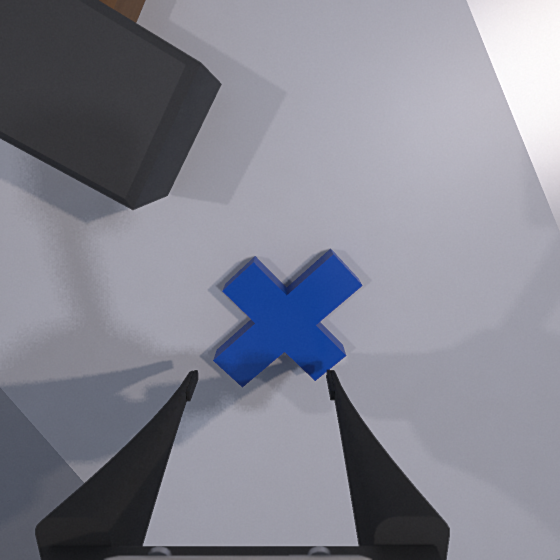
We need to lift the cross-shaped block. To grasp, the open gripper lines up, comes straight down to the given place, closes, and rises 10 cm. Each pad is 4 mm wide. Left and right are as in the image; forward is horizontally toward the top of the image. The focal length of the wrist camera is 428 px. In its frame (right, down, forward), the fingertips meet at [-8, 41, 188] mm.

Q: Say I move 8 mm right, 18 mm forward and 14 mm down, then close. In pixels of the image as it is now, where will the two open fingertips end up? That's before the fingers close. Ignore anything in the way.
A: [218, 323] and [341, 322]

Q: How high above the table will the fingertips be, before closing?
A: 8 mm

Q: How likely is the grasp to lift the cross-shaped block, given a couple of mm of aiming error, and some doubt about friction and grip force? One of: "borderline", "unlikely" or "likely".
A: likely
